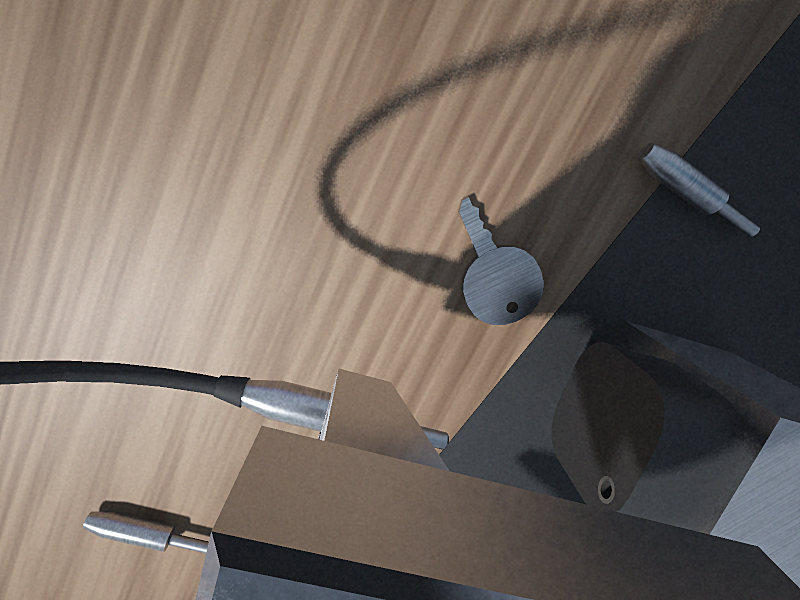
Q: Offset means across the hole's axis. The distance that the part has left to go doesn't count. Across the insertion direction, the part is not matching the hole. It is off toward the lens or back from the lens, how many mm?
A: Toward the lens, 1 mm.
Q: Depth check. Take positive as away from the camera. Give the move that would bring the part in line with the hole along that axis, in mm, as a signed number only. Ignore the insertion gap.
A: +1
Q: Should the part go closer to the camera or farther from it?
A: Farther
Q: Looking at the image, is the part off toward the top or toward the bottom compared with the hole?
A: It's off toward the top of the image.
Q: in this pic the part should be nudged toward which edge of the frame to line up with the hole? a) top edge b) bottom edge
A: b
